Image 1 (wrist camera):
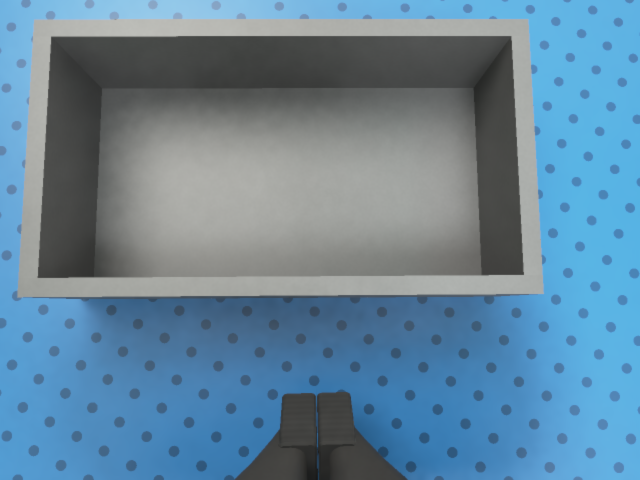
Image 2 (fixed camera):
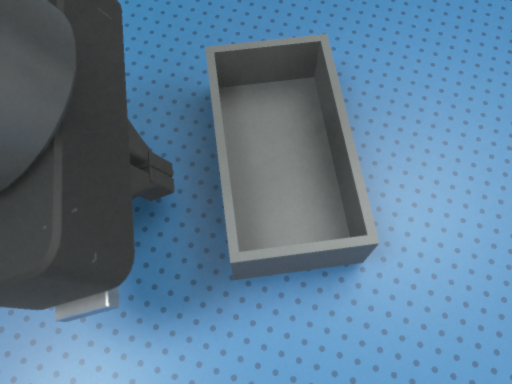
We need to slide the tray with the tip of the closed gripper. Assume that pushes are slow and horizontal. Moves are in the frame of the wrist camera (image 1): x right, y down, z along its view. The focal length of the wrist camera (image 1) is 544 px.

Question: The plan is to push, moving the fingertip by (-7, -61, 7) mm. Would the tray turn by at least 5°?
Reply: No

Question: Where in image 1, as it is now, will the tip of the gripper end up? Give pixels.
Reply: (287, 165)

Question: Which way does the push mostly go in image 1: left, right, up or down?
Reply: up

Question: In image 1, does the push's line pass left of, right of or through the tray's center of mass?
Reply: Through it
